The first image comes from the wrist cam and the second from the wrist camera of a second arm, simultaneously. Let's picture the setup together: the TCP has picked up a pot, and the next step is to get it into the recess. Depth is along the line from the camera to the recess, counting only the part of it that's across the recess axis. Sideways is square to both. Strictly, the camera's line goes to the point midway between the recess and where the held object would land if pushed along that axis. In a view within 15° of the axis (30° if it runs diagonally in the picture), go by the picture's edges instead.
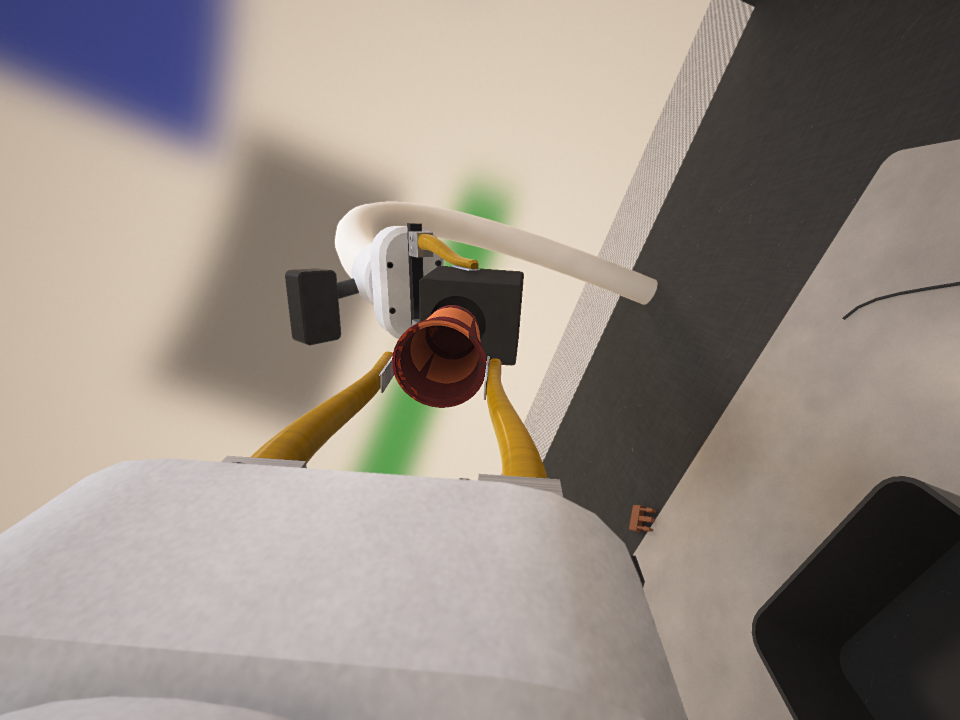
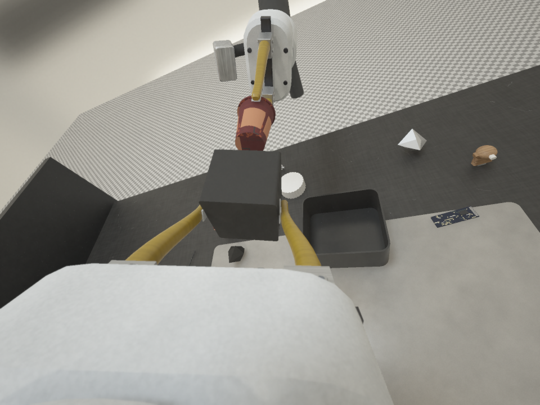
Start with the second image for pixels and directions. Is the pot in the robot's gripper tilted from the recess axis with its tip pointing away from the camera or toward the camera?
toward

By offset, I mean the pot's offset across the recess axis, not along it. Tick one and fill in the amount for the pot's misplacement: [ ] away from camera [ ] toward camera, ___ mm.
Away from camera, 4 mm

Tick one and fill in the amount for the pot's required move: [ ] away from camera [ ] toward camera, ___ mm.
Toward camera, 4 mm
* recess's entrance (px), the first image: (457, 323)
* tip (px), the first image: (453, 330)
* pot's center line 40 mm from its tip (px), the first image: (439, 364)
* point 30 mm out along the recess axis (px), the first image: (445, 342)
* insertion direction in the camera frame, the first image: [0.11, -0.36, 0.93]
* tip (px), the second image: (249, 144)
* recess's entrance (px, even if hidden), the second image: (251, 170)
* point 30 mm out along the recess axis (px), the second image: (256, 140)
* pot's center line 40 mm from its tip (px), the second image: (256, 114)
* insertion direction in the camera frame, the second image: [-0.08, 0.85, -0.53]
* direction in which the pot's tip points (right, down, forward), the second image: [-0.08, 0.81, -0.58]
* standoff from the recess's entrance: 28 mm
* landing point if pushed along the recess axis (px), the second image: (244, 172)
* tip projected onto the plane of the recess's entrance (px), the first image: (463, 313)
